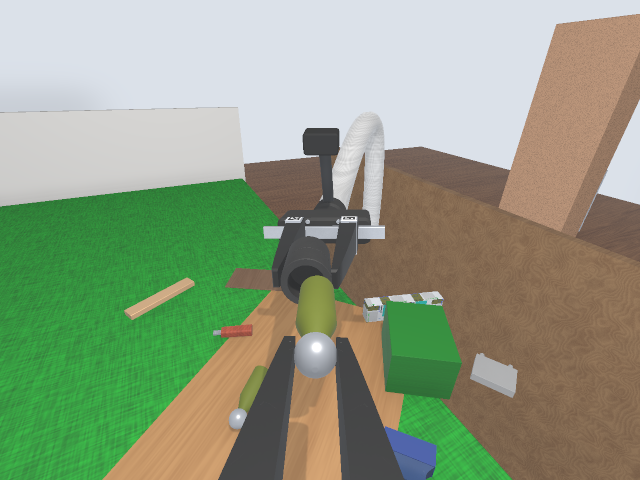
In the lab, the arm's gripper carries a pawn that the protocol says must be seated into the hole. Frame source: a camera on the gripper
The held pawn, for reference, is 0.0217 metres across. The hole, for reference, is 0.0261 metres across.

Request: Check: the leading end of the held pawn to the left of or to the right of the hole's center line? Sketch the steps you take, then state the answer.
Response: Leading end at (317, 290), hole at (306, 282)
Gap along the axis ≈ 15.0 mm
Pushed straight in, it lands at (317, 280)
Its miss has a component of 11.1 px right
Scale that way ≈ 1.45 px/mm
Offset = 11.1 / 1.45 = 7.7 mm
So: right
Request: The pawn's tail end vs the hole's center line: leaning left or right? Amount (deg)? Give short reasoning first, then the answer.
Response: Leading end at (317, 290)
50 mm back along its center line: (315, 338)
If it were straight, that would be at (315, 338)
The difference has a component of 0.0 px right
At about 2.06 px/mm, that's 0.0 / 2.06 = 0.0 mm
Its tail end leans asin(0.0 / 50) = 0° that way
So: 0°
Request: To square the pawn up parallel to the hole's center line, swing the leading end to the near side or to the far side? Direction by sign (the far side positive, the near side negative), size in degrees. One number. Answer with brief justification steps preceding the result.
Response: If it were straight, the pawn would be seen about 27° from end-on
It's seen about 27° from end-on
Its tail end leans 27 - 27 = 0°
So: 0
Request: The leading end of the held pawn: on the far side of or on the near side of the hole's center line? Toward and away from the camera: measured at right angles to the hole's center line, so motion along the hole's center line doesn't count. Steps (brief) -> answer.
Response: Leading end at (317, 290), hole at (306, 282)
Gap along the axis ≈ 15.0 mm
Pushed straight in, it lands at (317, 280)
Its miss has a component of 2.8 px to the near side
Scale that way ≈ 1.32 px/mm
Offset = 2.8 / 1.32 = 2.1 mm
So: near side
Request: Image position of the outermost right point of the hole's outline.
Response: (324, 284)
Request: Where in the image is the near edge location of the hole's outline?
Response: (307, 265)
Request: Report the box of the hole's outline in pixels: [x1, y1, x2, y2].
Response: [287, 265, 324, 299]
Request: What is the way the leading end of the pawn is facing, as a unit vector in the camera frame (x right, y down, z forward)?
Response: [0.00, -0.30, 0.95]
